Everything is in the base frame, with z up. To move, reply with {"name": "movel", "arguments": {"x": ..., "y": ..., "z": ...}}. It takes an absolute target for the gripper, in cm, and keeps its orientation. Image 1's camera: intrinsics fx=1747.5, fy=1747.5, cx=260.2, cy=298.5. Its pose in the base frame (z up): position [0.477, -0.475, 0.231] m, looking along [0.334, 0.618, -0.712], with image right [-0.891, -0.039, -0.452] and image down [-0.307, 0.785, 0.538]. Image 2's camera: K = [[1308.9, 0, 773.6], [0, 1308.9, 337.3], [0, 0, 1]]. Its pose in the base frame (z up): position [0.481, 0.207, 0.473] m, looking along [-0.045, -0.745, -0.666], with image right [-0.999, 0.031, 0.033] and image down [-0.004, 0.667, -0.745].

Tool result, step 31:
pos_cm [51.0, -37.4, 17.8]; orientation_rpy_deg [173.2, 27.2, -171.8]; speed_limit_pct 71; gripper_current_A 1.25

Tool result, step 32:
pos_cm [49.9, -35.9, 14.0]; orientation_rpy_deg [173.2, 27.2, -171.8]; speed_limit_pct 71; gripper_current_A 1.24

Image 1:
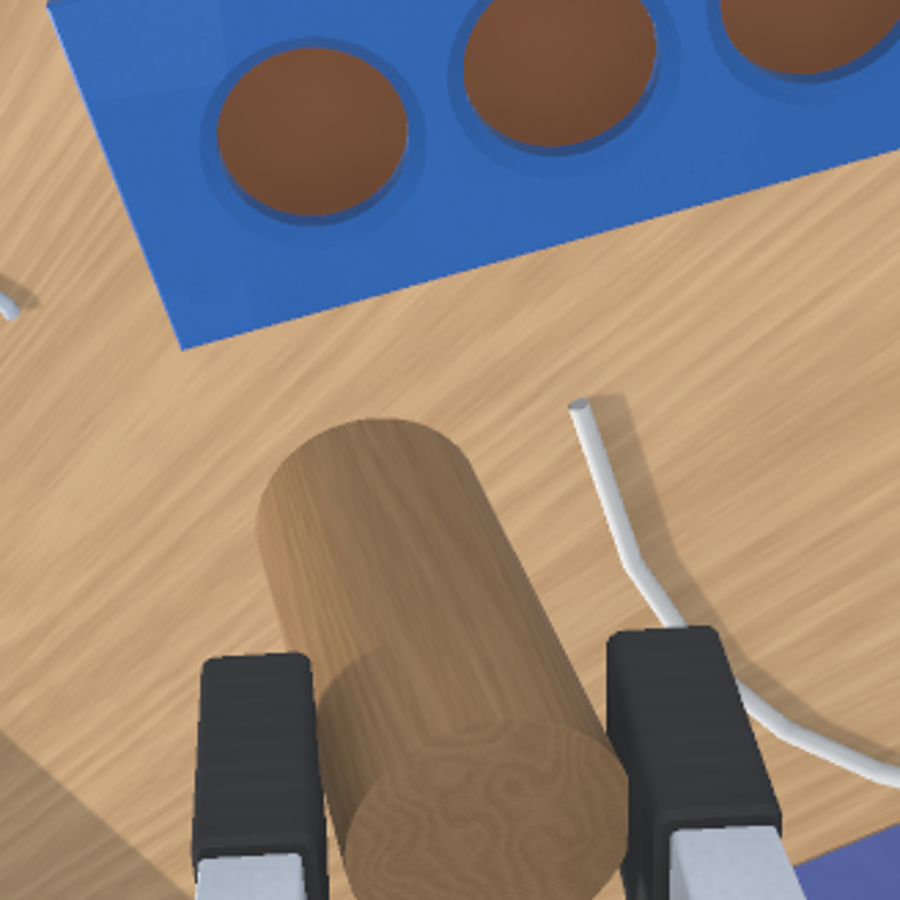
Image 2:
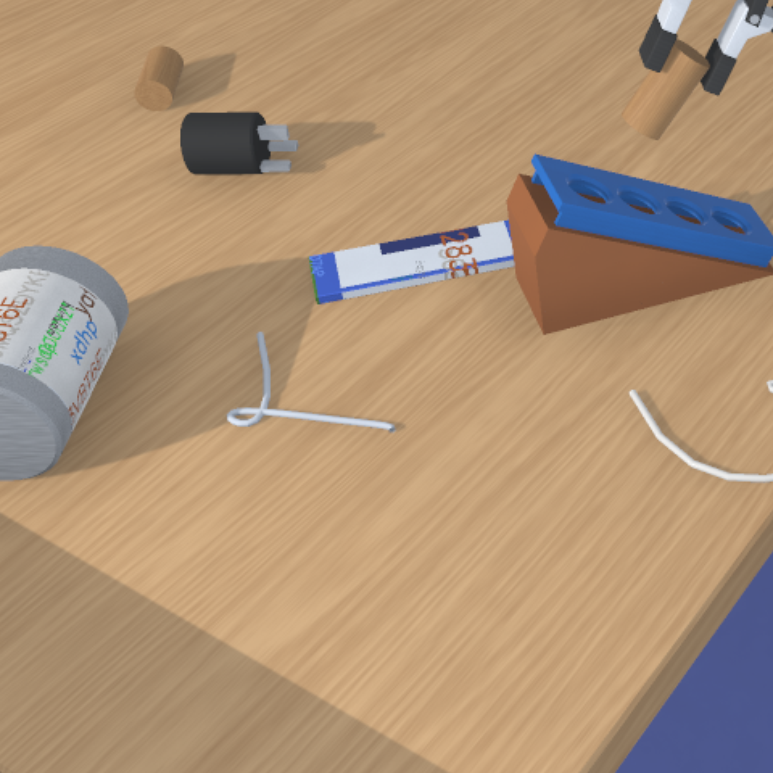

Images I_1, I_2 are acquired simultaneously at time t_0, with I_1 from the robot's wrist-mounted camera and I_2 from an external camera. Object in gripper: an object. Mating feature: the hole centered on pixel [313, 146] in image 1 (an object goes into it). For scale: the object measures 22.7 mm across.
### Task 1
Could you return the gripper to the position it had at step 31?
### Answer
{"name": "movel", "arguments": {"x": 51.0, "y": -37.4, "z": 17.8}}
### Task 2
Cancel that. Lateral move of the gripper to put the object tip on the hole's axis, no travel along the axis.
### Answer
{"name": "movel", "arguments": {"x": 50.5, "y": -37.7, "z": 13.9}}
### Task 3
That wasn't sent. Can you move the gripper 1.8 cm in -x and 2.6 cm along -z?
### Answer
{"name": "movel", "arguments": {"x": 48.1, "y": -35.9, "z": 11.4}}
